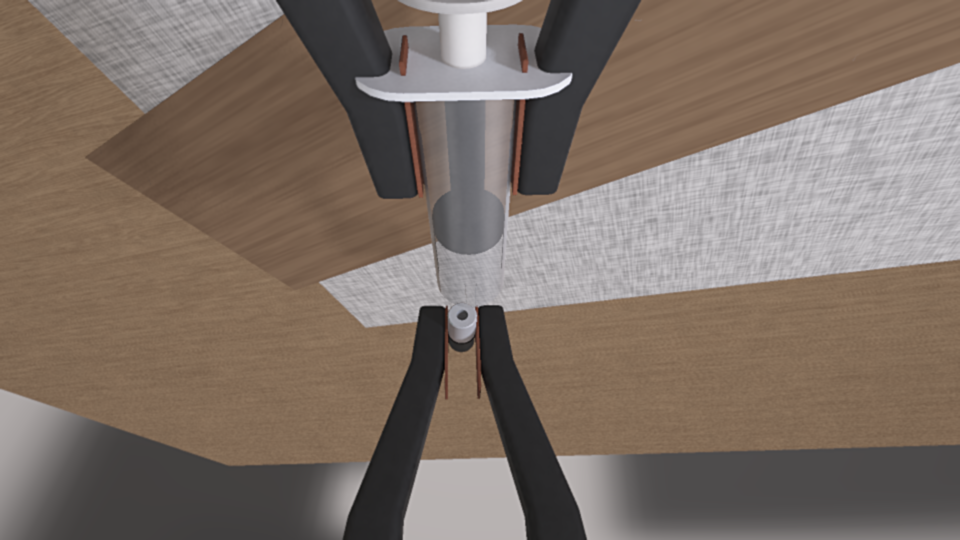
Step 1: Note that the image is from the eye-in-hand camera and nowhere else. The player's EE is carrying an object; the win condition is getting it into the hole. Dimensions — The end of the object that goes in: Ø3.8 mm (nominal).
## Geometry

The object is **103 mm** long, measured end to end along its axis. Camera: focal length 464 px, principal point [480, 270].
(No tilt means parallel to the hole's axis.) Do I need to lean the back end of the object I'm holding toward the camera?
Yes.
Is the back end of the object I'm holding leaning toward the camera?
No.
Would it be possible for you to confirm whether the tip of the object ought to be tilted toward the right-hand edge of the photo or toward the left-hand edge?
It ought to be tilted toward the left-hand edge.
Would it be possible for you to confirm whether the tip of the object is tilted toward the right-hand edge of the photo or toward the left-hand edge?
It is tilted toward the right-hand edge.
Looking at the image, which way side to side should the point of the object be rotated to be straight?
Left
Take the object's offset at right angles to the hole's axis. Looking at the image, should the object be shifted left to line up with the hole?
Yes
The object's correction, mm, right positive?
-2.9 mm
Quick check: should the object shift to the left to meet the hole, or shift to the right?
It should shift to the left.
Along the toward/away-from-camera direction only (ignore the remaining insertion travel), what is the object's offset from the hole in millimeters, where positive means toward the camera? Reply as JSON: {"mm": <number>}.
{"mm": -1.0}
